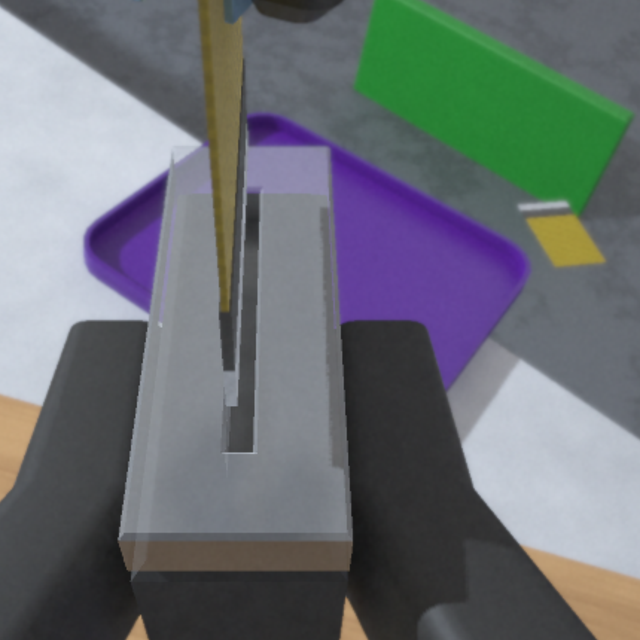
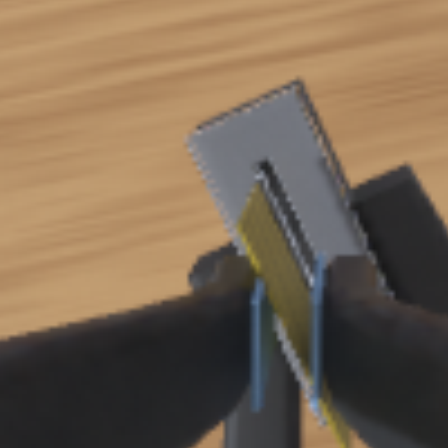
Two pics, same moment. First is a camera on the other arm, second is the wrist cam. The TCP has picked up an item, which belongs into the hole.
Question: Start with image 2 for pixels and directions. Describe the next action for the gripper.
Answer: It's lined up and straight, so guide it straight in.
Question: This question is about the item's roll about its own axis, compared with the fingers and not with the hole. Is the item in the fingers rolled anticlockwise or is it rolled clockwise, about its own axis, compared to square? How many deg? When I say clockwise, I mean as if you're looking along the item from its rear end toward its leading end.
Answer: Anticlockwise, 25°
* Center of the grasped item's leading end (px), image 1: [238, 262]
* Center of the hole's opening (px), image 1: [244, 302]
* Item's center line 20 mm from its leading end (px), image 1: [227, 42]
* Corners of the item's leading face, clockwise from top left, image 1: [239, 156], [248, 156], [237, 401], [226, 401]
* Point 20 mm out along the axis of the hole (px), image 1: [235, 106]
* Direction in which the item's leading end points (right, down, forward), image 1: [0.00, 0.67, 0.74]
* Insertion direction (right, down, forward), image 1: [0.00, 0.67, 0.74]
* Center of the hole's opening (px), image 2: [308, 262]
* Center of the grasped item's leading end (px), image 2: [306, 271]
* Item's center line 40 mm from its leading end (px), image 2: [295, 338]
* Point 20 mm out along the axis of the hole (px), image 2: [303, 290]
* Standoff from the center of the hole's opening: 5.1 mm
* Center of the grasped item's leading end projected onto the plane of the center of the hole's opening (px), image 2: [307, 265]
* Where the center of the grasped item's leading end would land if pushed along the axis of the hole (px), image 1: [240, 304]
